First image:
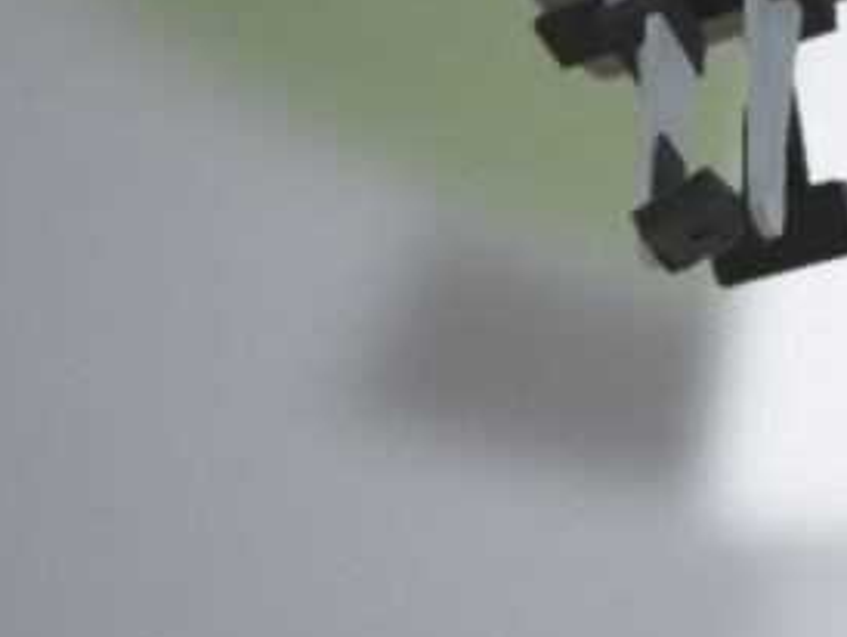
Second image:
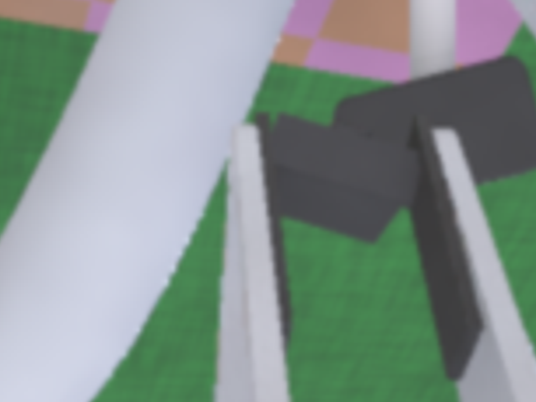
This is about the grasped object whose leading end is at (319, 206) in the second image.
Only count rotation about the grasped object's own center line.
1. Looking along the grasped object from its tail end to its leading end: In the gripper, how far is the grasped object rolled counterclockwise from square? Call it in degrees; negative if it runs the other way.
-17
